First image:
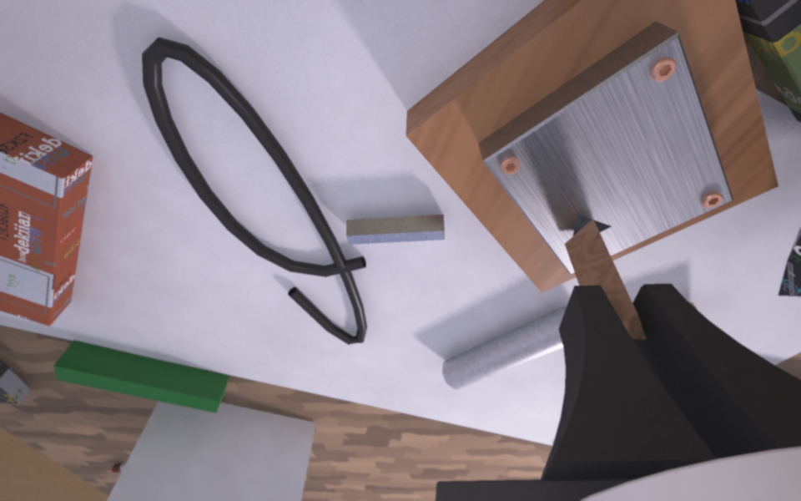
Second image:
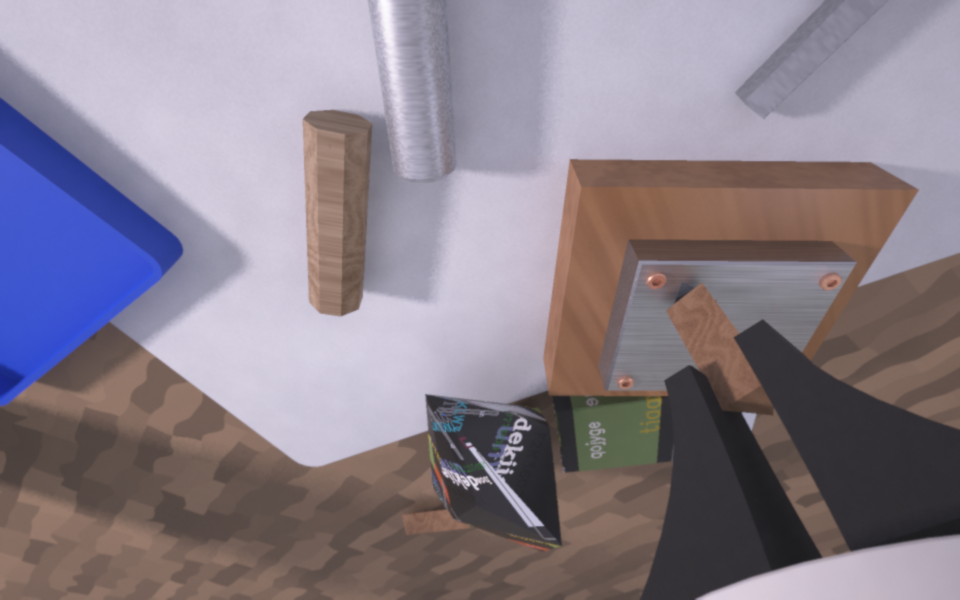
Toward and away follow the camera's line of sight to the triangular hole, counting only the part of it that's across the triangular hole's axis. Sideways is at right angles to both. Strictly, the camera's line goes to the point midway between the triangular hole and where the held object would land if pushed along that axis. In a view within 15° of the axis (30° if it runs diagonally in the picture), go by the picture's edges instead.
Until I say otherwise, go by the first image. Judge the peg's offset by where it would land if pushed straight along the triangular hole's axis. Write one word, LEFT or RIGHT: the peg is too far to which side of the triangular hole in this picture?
LEFT
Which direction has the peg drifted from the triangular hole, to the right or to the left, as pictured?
It has drifted to the left.
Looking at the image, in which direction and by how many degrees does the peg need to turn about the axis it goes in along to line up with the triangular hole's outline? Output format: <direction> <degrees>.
counterclockwise 38
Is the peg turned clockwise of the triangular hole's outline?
Yes.
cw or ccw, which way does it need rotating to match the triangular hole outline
ccw
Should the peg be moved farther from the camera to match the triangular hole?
No
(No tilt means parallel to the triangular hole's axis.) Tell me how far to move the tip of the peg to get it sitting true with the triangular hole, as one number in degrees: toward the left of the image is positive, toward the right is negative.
3°
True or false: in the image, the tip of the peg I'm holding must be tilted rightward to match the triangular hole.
False
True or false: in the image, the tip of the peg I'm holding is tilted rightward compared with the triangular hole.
True
